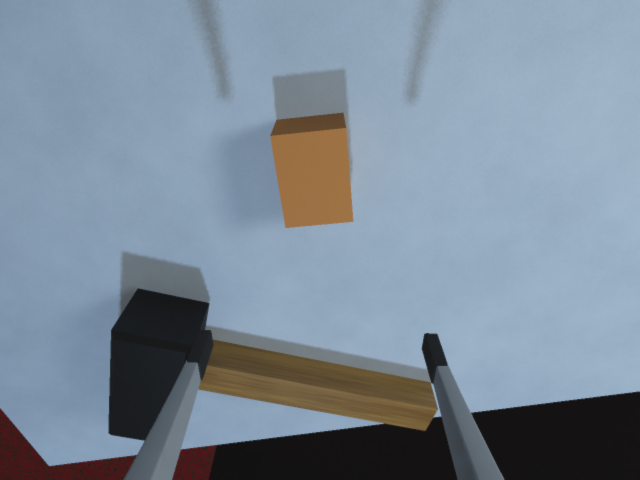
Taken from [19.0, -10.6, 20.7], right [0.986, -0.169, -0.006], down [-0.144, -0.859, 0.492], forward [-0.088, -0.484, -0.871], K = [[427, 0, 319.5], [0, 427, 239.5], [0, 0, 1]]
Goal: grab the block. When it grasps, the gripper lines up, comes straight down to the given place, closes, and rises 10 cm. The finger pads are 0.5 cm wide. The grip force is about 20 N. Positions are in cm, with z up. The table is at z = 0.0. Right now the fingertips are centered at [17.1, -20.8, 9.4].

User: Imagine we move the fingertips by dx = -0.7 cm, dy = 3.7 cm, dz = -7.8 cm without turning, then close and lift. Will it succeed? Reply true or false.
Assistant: true

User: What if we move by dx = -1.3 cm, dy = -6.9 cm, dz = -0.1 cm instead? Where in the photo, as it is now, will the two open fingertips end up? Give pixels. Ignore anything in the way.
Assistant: [231, 460] and [400, 462]

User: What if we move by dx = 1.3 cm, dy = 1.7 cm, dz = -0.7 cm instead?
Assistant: [239, 282] and [454, 285]

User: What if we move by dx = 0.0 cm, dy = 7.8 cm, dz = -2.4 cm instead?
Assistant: [157, 93] and [393, 97]

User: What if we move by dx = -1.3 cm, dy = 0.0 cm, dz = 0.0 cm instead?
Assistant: [176, 342] and [384, 345]

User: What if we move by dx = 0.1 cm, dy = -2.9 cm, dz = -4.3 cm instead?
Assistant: [253, 319] and [409, 322]

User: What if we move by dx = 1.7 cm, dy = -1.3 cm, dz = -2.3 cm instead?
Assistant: [275, 318] and [455, 321]

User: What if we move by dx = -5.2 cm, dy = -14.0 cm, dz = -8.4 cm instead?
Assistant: [226, 414] and [332, 416]

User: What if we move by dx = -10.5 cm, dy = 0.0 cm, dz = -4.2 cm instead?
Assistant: [11, 302] and [172, 304]
